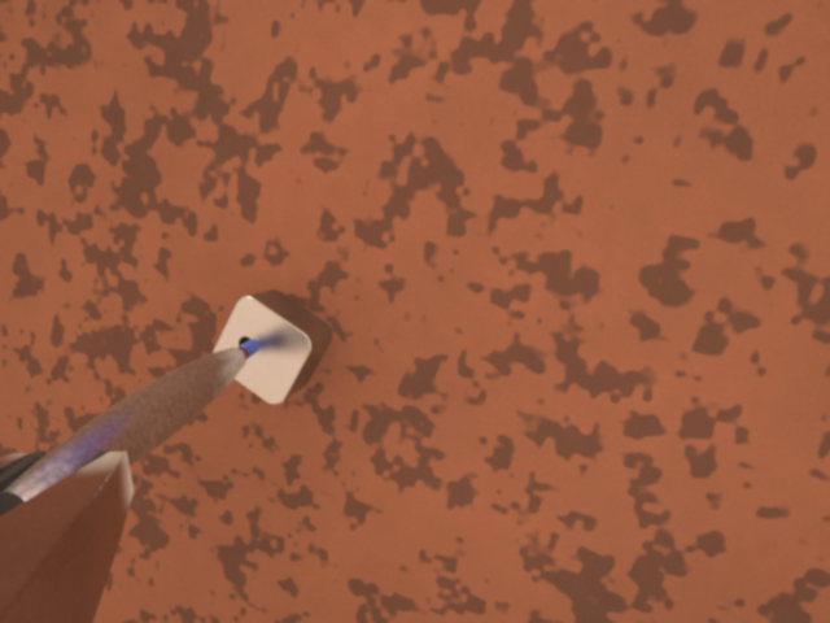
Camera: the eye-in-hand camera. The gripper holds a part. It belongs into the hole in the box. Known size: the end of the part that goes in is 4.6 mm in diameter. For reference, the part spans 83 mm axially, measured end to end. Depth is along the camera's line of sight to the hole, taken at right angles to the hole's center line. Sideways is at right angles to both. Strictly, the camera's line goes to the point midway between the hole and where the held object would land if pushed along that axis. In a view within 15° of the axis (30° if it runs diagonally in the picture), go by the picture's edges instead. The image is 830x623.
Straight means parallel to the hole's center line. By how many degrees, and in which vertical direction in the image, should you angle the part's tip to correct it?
7° down
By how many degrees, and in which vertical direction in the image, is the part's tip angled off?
7° up
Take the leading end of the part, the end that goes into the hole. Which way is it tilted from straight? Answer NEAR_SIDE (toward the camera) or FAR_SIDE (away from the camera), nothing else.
FAR_SIDE
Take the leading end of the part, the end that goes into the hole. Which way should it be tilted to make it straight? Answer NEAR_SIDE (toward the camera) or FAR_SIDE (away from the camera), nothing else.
NEAR_SIDE
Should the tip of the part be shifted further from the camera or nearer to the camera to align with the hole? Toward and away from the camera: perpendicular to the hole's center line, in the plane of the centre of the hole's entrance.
further
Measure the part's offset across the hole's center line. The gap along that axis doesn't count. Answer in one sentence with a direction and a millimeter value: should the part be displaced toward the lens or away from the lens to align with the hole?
It should be displaced 2.9 mm away from the lens.
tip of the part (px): (253, 345)
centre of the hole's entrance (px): (245, 344)
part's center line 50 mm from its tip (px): (147, 418)
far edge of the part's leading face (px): (248, 348)
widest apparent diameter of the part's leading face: 14 px
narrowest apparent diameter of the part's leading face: 12 px
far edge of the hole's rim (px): (239, 347)
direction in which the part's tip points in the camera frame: [0.18, -0.27, 0.95]
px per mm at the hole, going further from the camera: 2.7
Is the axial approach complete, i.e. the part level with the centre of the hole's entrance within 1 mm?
yes
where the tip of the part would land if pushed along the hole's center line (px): (254, 345)
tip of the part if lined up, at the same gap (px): (245, 345)
